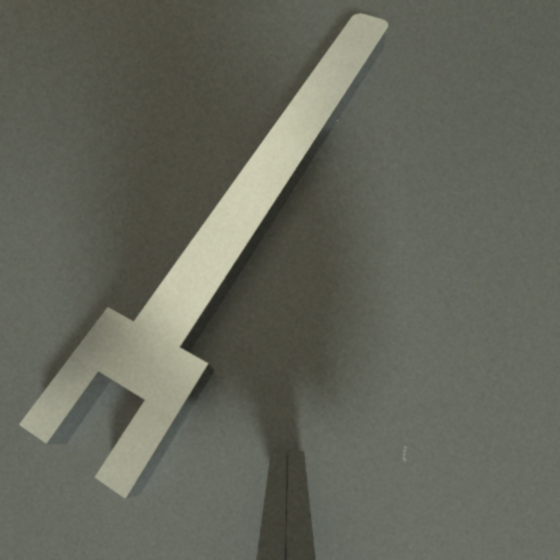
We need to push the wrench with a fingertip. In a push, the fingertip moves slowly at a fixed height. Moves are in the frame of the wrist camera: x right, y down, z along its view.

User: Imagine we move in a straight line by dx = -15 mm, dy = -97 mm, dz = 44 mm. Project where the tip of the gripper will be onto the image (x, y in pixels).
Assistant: [251, 187]

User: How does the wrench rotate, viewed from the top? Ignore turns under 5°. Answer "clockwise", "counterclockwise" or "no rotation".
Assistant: no rotation

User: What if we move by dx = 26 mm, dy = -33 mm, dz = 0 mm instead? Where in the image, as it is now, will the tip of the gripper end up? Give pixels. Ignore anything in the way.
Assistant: [371, 360]
